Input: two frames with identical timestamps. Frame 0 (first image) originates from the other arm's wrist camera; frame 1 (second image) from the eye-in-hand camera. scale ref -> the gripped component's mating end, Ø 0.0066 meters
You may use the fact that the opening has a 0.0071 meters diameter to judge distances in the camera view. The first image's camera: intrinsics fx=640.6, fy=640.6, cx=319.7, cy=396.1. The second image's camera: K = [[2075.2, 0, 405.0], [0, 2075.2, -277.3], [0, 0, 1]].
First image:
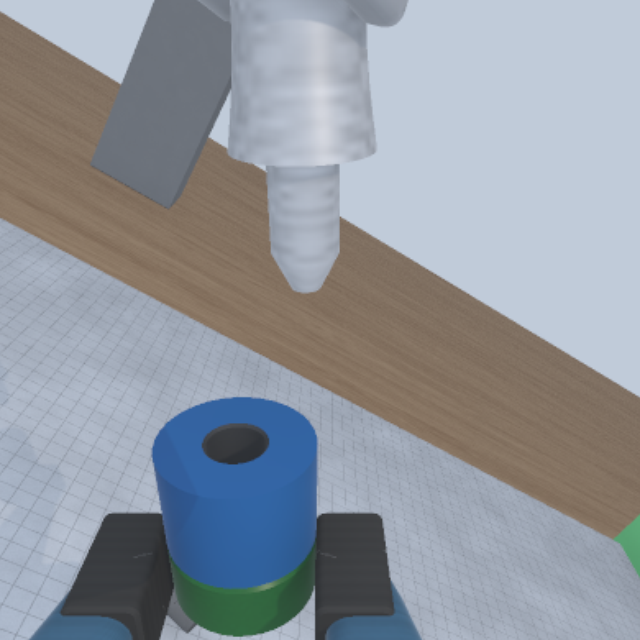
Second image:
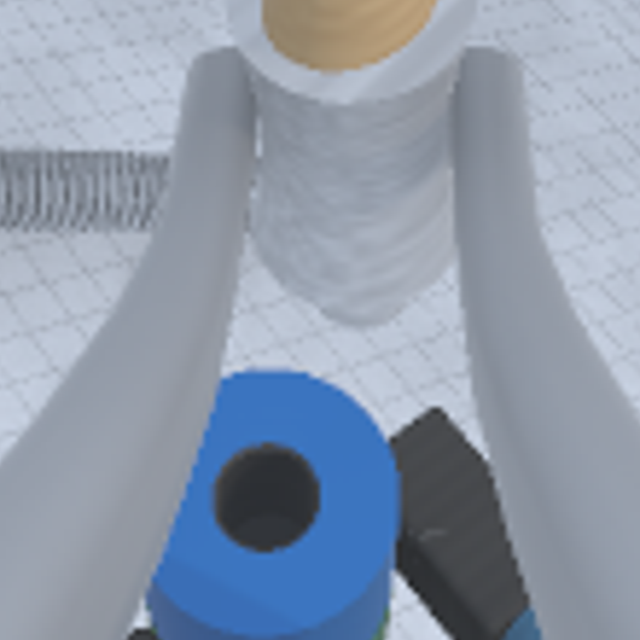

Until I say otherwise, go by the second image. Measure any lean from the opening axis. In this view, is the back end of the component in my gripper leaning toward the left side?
Yes
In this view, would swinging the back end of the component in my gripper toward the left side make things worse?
Yes
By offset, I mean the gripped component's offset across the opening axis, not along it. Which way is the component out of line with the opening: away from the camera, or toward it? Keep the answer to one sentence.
It is out of line away from the camera.
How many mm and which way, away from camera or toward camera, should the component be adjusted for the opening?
5.0 mm toward the camera.
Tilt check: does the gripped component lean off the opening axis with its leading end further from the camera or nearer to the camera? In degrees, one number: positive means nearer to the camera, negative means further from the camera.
0
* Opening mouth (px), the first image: [235, 442]
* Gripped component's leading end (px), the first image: [306, 286]
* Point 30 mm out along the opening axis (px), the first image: [215, 180]
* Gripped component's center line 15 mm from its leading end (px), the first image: [301, 126]
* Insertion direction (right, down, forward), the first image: [-0.01, 0.83, 0.56]
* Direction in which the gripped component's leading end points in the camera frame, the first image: [0.02, 0.84, 0.54]
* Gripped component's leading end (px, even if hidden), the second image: [362, 307]
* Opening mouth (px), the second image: [266, 496]
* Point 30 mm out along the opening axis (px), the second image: [259, 309]
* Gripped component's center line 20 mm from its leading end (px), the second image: [356, 154]
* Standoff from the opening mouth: 19.7 mm
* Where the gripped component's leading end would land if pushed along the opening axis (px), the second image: [356, 427]
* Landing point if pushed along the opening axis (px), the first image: [306, 442]
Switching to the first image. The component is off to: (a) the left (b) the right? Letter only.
b
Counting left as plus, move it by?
8.2 mm
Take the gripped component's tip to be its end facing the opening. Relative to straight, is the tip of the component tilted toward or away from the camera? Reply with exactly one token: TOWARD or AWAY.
TOWARD
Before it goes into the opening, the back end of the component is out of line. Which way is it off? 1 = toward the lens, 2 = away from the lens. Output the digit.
2
